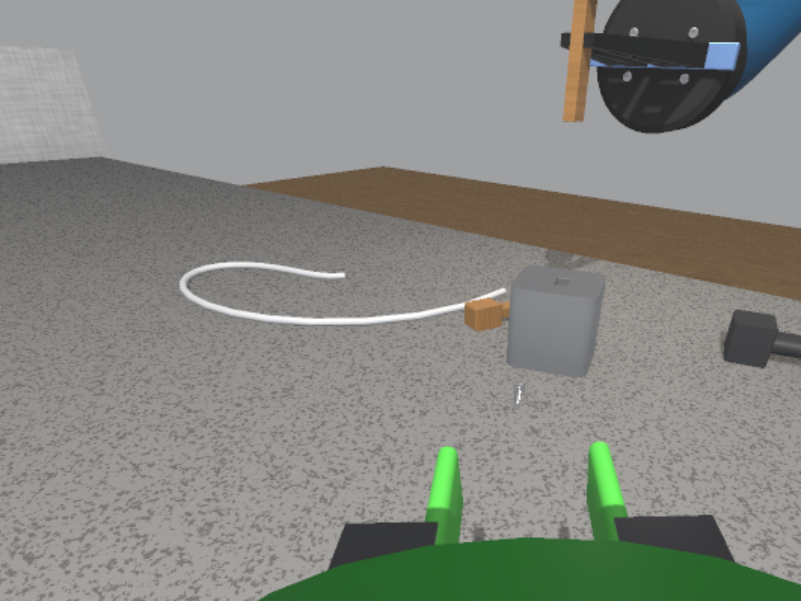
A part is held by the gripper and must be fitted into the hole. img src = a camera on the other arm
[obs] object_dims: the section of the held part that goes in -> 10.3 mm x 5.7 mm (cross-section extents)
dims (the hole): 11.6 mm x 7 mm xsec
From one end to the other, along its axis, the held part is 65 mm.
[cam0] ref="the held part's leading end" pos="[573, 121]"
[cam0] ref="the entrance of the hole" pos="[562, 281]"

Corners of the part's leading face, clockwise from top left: [562, 121], [572, 120], [583, 121], [574, 122]
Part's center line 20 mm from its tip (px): [578, 67]
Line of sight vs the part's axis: 87 degrees
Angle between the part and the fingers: 90 degrees
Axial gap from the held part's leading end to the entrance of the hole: 73.2 mm
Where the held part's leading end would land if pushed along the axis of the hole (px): [556, 281]
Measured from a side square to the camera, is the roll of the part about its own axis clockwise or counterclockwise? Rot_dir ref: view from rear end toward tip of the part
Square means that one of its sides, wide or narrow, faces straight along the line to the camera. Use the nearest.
Clockwise
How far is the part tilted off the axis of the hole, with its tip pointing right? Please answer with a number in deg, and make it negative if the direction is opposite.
0
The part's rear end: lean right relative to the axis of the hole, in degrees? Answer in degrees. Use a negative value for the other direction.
0
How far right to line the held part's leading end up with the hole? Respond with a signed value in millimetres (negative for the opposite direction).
3.2
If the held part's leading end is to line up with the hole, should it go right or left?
Right
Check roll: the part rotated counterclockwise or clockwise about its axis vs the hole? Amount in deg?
Unclear from this view: probably between 35 degrees clockwise and 5 degrees clockwise. I'd look again from closer, or from another side.
